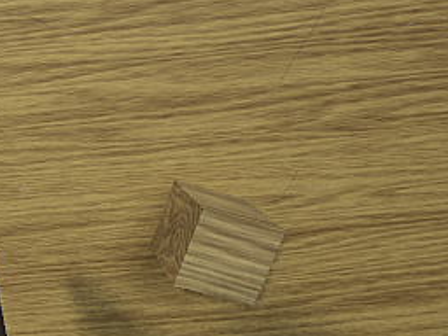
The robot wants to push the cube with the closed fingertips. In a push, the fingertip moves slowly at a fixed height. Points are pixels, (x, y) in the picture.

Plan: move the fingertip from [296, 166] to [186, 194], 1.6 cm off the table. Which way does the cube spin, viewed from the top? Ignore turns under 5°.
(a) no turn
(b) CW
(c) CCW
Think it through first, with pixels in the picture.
In the picture, it goes mostly left.
The center of mass is at [211, 238].
The push's line passes above the center of mass.
Pushing left, above the center of mass, turns it counterclockwise.
Answer: c
